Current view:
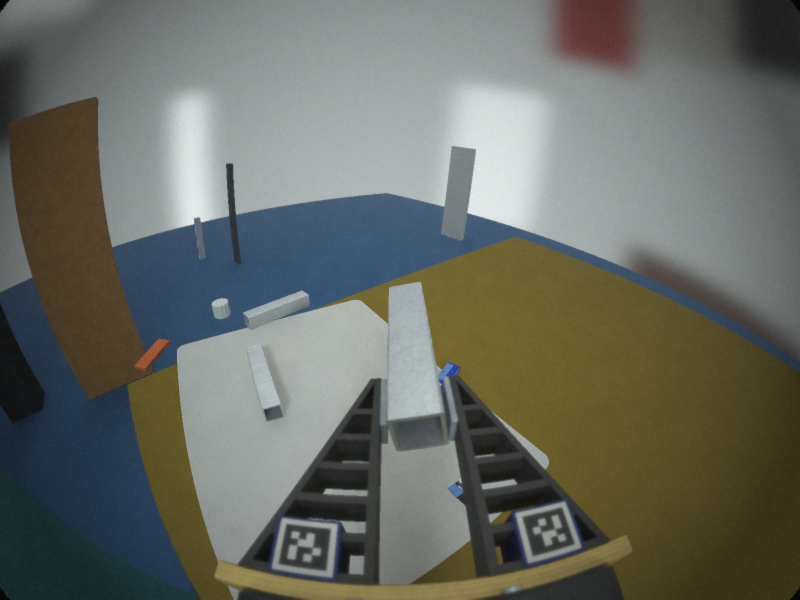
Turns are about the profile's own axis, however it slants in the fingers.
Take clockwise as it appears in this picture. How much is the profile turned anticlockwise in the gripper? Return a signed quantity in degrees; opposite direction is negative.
10

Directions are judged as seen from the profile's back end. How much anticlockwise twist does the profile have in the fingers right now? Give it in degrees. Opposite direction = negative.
10
